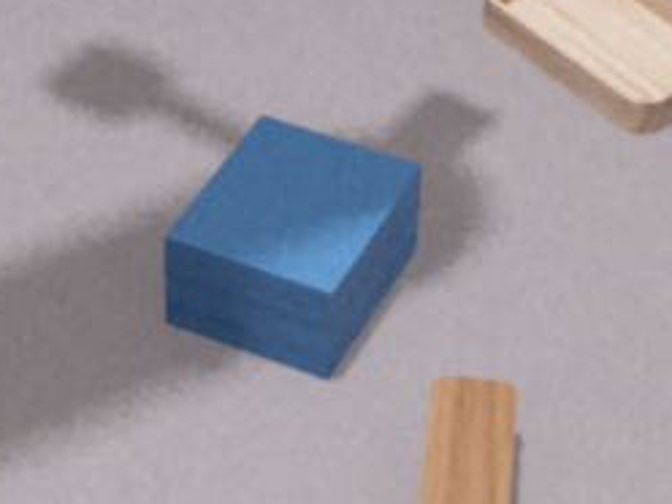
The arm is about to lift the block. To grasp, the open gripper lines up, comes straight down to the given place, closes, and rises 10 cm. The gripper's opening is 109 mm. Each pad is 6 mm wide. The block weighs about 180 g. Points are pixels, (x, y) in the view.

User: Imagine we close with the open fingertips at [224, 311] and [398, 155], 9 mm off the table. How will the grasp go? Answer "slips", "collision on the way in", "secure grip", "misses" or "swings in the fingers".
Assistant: collision on the way in
